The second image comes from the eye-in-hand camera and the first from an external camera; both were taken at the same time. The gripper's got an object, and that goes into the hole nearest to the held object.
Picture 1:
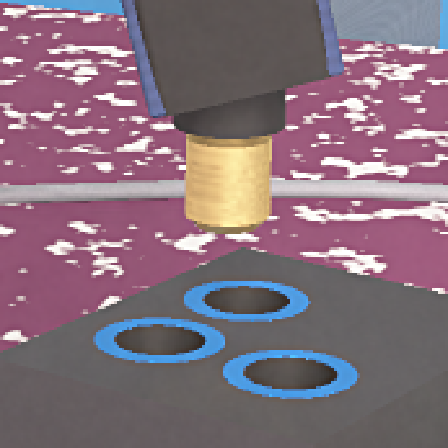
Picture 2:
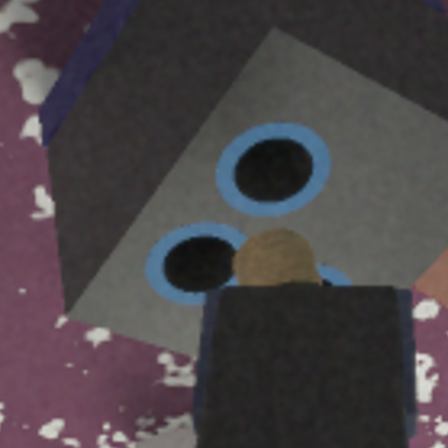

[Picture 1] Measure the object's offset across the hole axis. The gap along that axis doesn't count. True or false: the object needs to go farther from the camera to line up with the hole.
True
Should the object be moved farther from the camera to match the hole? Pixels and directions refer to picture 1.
Yes
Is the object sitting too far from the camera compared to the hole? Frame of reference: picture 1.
No
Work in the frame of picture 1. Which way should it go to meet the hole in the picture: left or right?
Right
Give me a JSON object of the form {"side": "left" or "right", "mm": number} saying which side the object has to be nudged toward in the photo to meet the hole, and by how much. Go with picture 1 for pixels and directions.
{"side": "right", "mm": 3}
